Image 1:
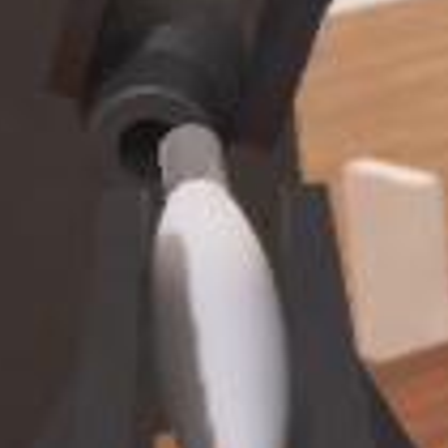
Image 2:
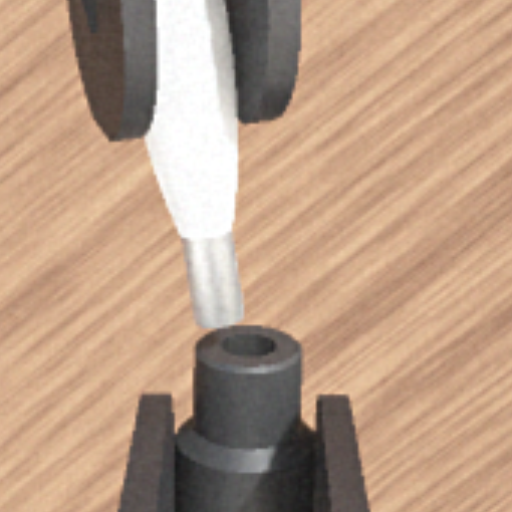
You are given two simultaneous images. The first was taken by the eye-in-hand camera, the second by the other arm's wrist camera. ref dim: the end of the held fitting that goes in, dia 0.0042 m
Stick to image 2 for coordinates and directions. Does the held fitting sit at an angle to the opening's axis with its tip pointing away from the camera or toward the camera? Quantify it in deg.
5° toward
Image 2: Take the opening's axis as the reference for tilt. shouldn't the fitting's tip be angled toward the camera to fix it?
no
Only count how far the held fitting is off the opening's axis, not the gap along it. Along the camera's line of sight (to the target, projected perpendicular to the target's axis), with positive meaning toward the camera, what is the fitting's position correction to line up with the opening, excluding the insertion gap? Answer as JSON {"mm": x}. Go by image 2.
{"mm": -2.1}
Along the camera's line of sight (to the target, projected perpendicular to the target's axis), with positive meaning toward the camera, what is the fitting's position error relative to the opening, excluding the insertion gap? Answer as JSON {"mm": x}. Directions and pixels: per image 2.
{"mm": 2.1}
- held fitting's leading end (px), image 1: (189, 150)
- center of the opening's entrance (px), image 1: (150, 149)
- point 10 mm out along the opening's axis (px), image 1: (139, 208)
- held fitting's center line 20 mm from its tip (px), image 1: (214, 314)
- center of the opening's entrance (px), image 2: (248, 345)
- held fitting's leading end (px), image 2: (219, 319)
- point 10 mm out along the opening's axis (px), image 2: (251, 232)
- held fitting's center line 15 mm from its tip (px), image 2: (192, 139)
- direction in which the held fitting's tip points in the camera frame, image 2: [0.15, 0.92, 0.36]
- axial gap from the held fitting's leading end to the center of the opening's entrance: 0.0032 m
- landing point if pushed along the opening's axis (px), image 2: (218, 355)
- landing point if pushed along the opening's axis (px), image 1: (192, 132)
